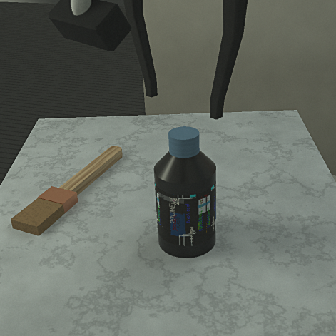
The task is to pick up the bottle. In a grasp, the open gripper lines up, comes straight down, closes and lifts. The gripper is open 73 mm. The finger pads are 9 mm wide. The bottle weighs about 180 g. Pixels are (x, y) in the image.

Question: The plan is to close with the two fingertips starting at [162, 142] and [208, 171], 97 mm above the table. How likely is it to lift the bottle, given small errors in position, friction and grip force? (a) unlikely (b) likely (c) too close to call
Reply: b
